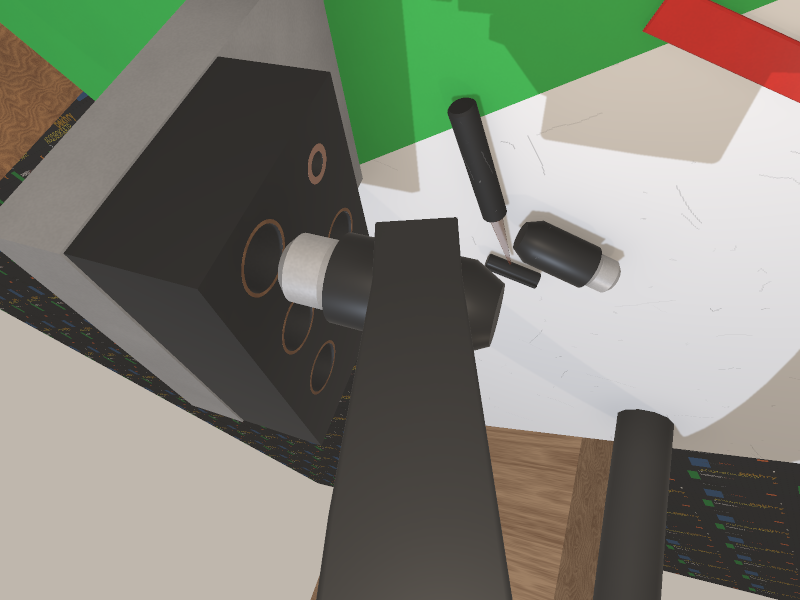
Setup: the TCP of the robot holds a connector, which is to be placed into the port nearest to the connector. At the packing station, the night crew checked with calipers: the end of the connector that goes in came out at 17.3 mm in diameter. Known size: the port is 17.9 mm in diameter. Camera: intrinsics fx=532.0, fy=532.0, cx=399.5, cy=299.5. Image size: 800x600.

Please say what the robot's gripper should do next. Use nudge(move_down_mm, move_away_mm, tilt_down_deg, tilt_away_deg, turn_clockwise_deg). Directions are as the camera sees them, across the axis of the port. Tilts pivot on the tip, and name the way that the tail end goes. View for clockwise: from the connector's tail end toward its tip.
nudge(-0.1, 0.1, 0, 0, 0)

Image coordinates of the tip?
(290, 265)

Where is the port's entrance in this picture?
(264, 258)

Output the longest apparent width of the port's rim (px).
72

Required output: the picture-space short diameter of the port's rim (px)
36

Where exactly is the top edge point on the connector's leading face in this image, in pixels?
(296, 241)

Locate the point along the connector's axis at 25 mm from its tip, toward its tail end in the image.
(385, 288)

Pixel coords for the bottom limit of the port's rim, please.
(256, 293)

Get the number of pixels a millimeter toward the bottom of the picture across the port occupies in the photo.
4.0

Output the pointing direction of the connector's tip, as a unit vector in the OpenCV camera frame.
[-0.94, -0.23, 0.25]

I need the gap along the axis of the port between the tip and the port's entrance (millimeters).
7.4

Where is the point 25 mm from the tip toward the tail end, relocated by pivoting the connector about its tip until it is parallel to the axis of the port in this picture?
(385, 288)

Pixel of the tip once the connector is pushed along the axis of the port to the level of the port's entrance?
(264, 258)

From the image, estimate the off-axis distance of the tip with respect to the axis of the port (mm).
0.1
